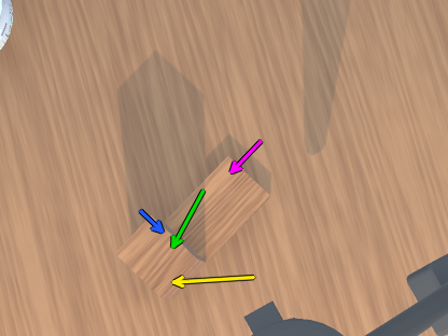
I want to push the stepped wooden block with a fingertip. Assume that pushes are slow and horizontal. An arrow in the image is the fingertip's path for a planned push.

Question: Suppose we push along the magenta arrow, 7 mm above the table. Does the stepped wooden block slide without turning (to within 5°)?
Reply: Yes
